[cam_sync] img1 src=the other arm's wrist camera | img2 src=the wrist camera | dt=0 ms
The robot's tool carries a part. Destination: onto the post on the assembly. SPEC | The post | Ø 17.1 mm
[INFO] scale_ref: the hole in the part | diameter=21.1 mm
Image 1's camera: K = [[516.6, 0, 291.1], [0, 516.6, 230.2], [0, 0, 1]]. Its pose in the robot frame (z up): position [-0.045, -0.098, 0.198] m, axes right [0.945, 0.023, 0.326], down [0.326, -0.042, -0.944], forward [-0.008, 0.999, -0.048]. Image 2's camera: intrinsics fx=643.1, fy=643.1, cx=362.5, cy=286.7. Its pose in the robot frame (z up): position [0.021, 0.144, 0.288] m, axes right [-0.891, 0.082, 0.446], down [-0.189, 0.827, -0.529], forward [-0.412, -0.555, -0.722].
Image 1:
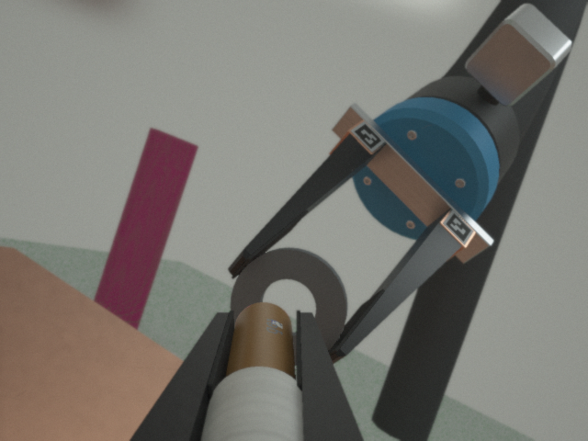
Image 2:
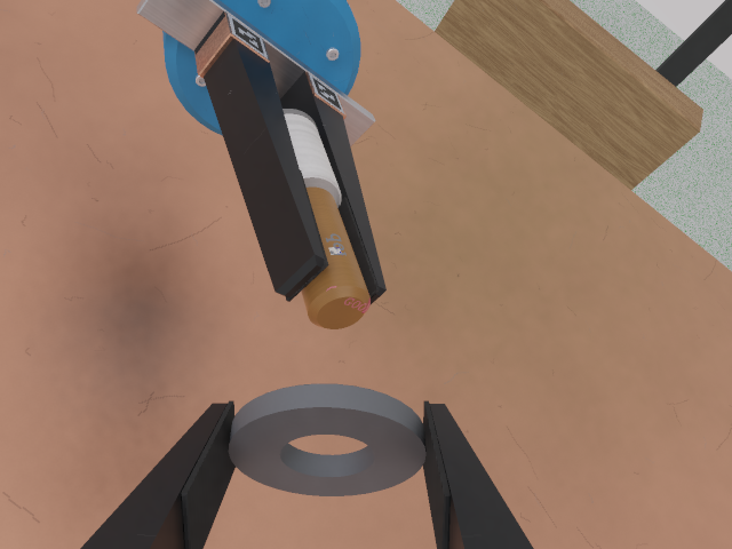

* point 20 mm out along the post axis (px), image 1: (265, 300)
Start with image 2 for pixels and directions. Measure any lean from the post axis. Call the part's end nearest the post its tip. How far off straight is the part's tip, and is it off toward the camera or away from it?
2.1°, away from the camera
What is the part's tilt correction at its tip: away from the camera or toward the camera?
The tip needs 2.1° toward the camera.
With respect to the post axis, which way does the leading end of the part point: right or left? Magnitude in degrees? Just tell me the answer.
right, 15.4°
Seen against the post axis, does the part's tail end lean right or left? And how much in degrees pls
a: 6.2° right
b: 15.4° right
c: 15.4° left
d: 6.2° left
c
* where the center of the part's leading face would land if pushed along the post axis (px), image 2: (299, 323)
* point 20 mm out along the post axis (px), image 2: (361, 376)
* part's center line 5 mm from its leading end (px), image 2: (327, 454)
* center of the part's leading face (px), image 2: (328, 434)
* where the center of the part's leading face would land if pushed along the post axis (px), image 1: (289, 350)
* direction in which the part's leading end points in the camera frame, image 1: [-0.17, 0.06, -0.98]
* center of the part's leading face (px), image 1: (287, 307)
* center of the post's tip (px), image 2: (341, 313)
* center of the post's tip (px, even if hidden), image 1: (263, 326)
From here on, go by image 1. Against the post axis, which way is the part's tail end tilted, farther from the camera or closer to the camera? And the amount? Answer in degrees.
farther, 10.9°
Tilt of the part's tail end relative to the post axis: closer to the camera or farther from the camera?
farther
